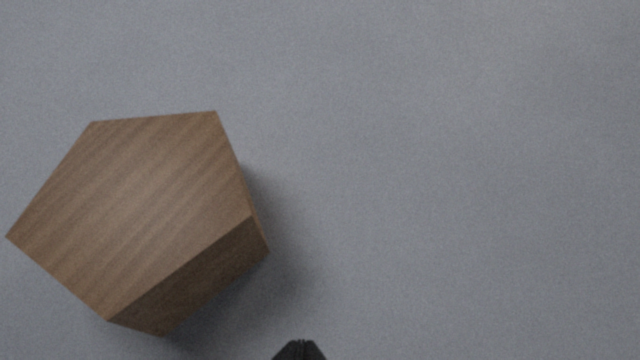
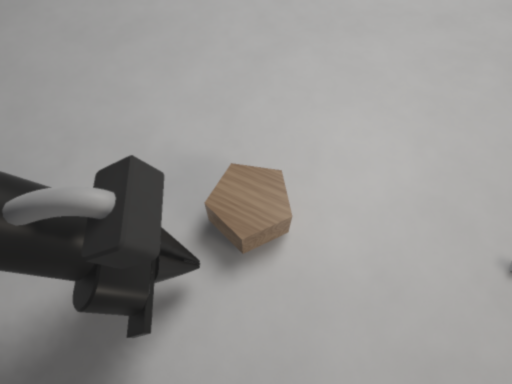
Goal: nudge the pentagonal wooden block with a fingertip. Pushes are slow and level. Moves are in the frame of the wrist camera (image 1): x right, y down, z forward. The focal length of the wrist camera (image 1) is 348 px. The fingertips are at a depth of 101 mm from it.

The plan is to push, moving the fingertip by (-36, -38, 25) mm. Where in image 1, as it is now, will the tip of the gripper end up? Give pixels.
(205, 215)

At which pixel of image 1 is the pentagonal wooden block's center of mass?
(159, 213)

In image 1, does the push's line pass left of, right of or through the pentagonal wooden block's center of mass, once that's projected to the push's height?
Right of it

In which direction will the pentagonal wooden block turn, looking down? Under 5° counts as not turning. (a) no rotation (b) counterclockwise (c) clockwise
b
